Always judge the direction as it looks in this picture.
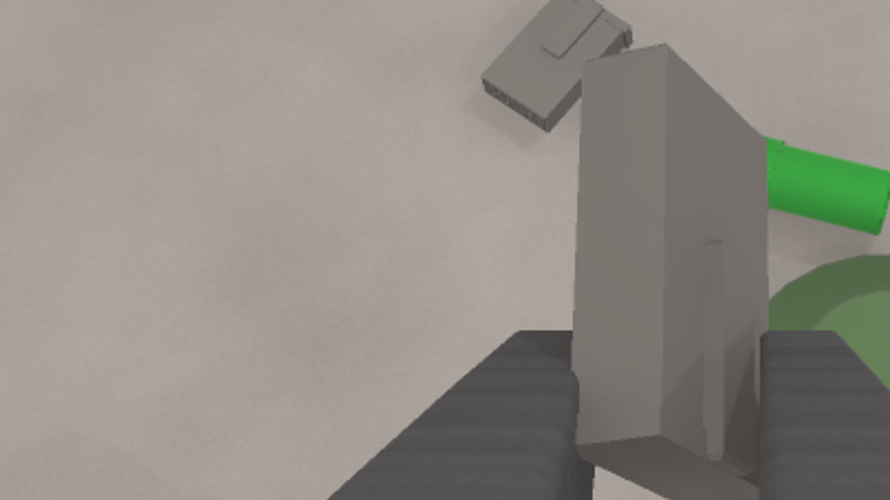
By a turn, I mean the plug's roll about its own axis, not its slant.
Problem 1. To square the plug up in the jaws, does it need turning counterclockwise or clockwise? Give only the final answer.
Clockwise
